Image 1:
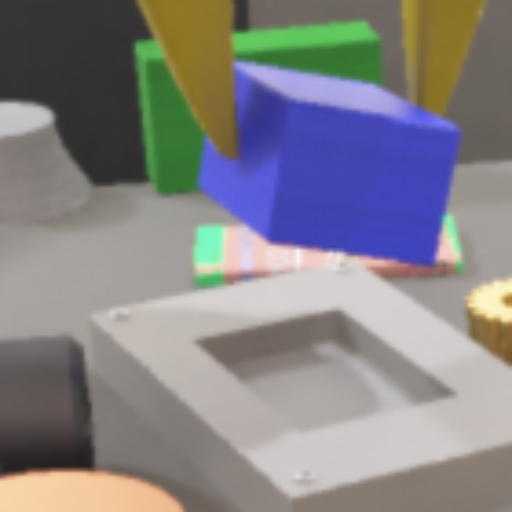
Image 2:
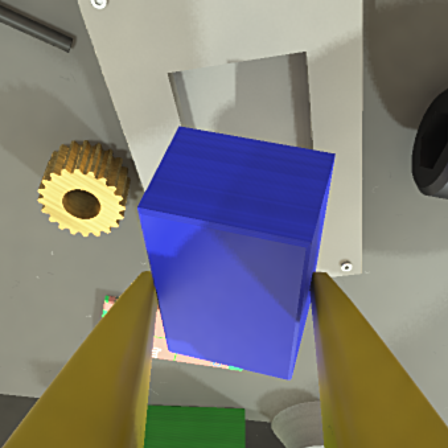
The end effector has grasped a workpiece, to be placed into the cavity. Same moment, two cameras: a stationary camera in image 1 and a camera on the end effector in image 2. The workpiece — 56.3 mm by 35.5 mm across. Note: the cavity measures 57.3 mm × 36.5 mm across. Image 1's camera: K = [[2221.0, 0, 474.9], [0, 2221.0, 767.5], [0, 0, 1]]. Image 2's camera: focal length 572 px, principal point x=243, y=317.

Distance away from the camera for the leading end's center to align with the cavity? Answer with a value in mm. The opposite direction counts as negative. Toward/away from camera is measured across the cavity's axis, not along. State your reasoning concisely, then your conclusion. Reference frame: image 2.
Image 2: leading end at x=254, y=225, cavity at x=251, y=156
Image 1: leading end at x=312, y=227, cavity at x=321, y=366
Let g be the gap along the axis, d the offset away from image 2's camera, and s the offset to the right in image 2
s ≈ 0.2 mm
In image 2 it looks 17.3 mm out along the axis: 0.56 g + 0.83 d = 17.3
In image 1 it looks 28.6 mm out along the axis: 0.92 g + 0.37 d - 0.12 s = 28.6
Solving: g = 31.2 mm, d = -0.2 mm
Final answer: 0.2
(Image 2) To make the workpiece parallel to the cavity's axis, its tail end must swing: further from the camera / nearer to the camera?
Nearer
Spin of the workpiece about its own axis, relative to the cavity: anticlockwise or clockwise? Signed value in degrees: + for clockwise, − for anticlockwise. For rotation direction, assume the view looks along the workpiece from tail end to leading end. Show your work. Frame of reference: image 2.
Across its leading end, its midline runs from x=193, y=212 to x=318, y=237
Matched to the cavity, that would run from x=194, y=220 to x=318, y=230
So it's rolled about 10° clockwise
Final answer: 10
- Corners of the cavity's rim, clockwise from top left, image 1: x=191, y=340, x=339, y=308, x=459, y=395, x=301, y=433
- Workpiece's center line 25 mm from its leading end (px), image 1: x=333, y=105
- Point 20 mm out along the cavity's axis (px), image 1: x=316, y=278
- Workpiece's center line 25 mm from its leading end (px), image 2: x=228, y=300
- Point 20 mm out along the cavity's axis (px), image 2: x=252, y=198
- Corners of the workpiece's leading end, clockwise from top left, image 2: x=184, y=127, x=331, y=153, x=308, y=299, x=199, y=276
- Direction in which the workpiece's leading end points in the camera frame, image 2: [0.26, -0.80, 0.54]
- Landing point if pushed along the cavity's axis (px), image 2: x=252, y=155
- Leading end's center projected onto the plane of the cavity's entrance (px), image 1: x=320, y=367
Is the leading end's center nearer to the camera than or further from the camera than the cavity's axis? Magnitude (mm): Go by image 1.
Nearer, 0.2 mm
